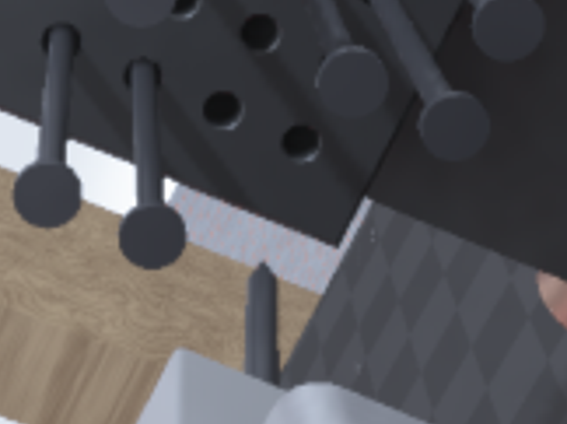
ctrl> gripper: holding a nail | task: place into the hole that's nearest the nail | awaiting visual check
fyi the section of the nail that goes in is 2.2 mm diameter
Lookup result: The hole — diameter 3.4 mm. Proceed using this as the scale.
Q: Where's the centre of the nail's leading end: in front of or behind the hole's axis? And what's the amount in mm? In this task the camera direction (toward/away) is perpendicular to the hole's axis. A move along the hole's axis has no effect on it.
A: 2.0 mm in front
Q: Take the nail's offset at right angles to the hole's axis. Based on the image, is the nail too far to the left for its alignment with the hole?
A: No
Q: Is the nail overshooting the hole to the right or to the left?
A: right
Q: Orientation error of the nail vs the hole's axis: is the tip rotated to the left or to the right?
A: right
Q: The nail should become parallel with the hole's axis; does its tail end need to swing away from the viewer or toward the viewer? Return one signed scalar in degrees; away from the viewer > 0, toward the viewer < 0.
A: -1
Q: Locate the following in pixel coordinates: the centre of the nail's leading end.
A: (262, 262)
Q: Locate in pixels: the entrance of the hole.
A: (223, 110)
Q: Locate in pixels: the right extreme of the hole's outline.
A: (241, 106)
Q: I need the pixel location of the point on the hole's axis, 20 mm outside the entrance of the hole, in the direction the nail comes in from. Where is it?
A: (238, 189)
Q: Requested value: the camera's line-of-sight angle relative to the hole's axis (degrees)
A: 19
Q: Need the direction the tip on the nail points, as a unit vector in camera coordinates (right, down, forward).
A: [0.02, -0.40, 0.92]
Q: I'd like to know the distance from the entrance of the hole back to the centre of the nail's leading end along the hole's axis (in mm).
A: 39.6
